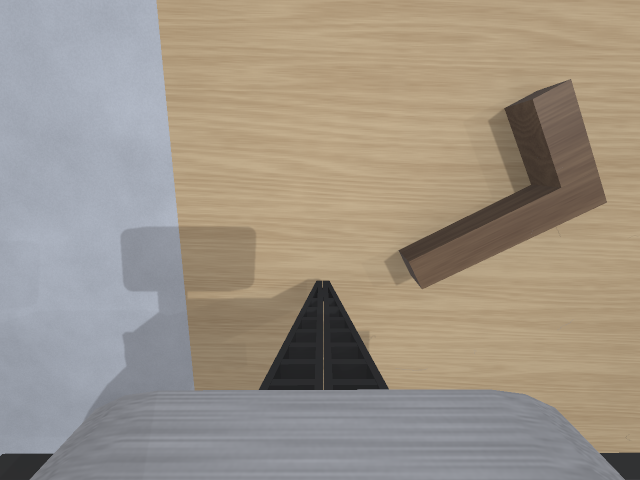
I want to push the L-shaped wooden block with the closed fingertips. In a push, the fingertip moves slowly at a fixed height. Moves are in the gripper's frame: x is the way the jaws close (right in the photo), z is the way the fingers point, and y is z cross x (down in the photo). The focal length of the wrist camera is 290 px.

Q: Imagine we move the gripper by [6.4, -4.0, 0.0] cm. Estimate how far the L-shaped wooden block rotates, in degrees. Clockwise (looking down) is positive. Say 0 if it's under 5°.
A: 0
